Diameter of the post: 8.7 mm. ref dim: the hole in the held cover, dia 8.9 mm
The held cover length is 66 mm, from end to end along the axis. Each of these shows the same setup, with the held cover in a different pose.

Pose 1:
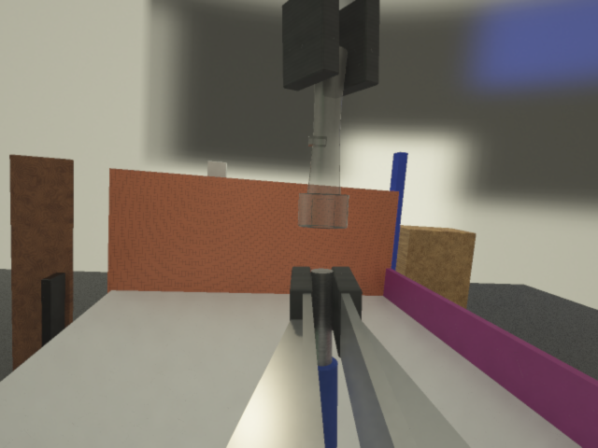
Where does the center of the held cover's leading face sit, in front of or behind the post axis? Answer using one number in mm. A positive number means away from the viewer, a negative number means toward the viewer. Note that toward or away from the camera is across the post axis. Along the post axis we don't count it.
-0.1
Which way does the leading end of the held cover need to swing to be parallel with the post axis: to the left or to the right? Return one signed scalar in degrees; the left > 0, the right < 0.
-2
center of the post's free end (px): [321, 270]
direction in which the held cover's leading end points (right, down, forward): [-0.04, 1.00, 0.07]

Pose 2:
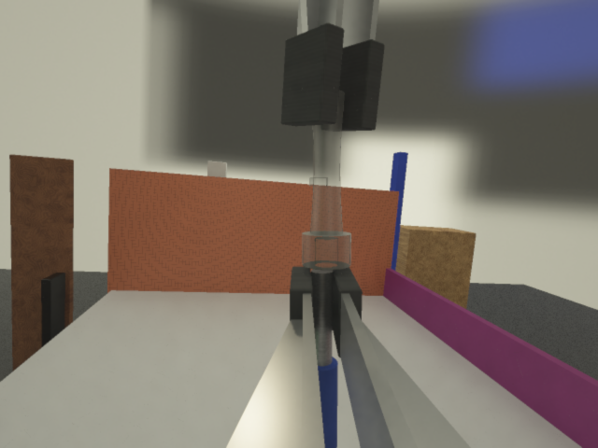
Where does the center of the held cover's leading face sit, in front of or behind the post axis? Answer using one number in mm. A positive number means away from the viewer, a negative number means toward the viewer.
0.8
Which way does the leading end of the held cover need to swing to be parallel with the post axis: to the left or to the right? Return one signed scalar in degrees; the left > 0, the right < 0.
0
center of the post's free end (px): [321, 270]
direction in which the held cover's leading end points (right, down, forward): [0.00, 0.99, 0.10]

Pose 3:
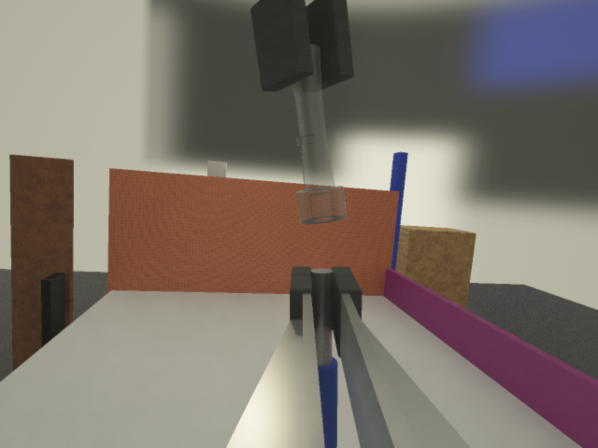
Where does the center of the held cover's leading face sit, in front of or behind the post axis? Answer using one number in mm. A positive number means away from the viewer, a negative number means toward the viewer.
8.1
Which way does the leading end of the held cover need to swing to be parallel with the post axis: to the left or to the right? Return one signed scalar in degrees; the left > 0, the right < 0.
7
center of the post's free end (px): [321, 270]
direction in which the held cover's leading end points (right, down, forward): [0.13, 0.98, 0.17]

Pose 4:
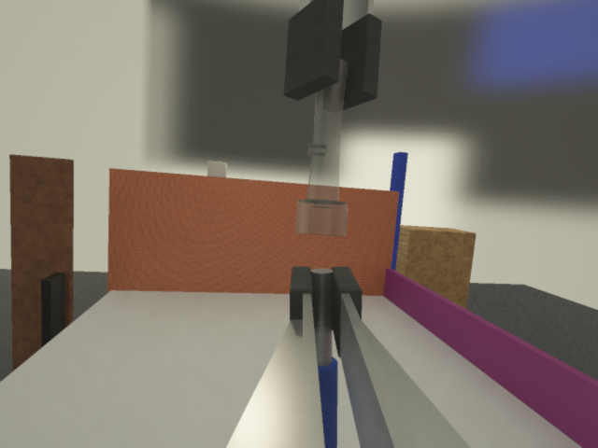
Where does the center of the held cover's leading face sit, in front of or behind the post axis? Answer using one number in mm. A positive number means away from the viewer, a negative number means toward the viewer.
-2.1
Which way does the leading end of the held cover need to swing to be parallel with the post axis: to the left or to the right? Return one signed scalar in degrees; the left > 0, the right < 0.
-3
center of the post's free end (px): [321, 270]
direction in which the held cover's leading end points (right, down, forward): [-0.07, 1.00, -0.01]

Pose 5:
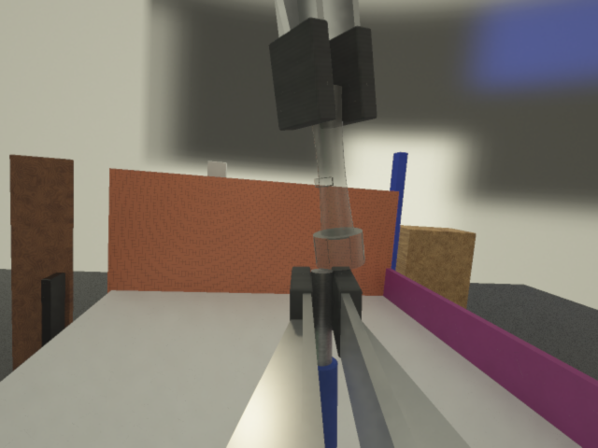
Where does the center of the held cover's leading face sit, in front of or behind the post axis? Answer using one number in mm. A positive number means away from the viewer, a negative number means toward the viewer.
1.2
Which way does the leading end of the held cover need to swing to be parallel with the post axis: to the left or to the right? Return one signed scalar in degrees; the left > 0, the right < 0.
6
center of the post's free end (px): [321, 270]
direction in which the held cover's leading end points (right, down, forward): [0.11, 0.98, 0.19]

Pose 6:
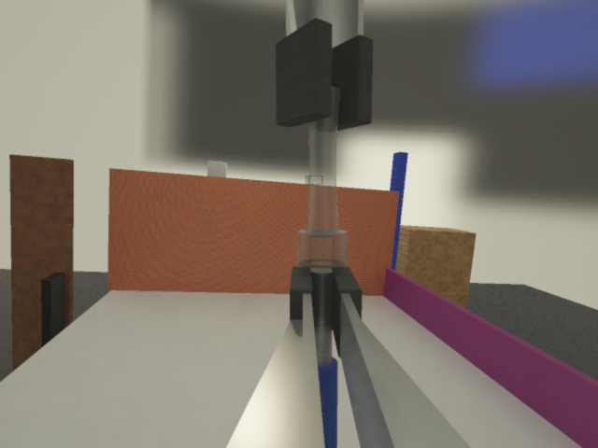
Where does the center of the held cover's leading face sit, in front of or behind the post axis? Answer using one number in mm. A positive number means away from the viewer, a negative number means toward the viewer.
0.0
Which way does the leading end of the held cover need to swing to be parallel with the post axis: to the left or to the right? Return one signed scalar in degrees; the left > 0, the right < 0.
0
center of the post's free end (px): [321, 270]
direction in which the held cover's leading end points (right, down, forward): [0.00, 0.99, 0.10]
